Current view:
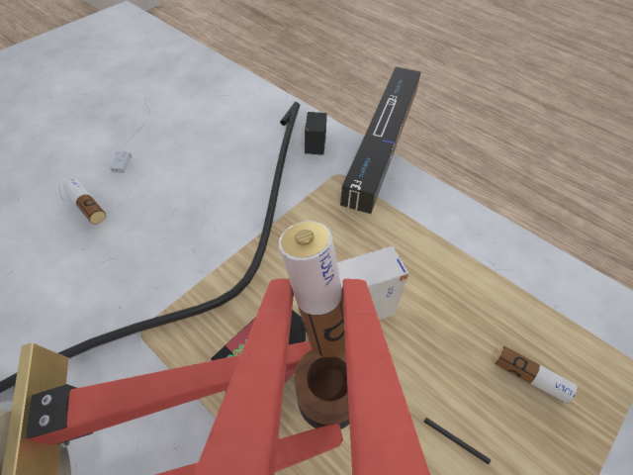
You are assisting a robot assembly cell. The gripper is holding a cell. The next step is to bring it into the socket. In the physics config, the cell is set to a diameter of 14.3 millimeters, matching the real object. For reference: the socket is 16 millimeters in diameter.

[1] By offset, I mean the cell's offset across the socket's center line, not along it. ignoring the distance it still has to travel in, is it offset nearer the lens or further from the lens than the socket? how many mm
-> further from the lens, 9.7 mm
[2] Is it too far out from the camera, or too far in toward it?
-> Too far out from the camera, 9.7 mm.
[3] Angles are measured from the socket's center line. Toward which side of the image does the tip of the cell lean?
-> Right
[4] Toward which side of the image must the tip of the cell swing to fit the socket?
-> Left
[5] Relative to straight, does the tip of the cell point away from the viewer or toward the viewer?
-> toward
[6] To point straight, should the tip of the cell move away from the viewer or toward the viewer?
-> away
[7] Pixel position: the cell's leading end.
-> [330, 338]
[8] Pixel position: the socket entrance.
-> [329, 377]
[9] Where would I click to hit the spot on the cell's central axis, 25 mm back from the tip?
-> [319, 295]
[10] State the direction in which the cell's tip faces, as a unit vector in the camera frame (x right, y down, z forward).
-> [0.16, 0.69, 0.71]
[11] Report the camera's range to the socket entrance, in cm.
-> 16.4 cm
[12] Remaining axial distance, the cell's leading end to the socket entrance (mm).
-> 11.2 mm
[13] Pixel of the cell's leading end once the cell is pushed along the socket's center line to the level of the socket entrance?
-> [329, 351]
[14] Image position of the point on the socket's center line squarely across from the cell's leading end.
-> [329, 366]
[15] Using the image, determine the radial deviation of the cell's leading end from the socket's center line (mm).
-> 9.7
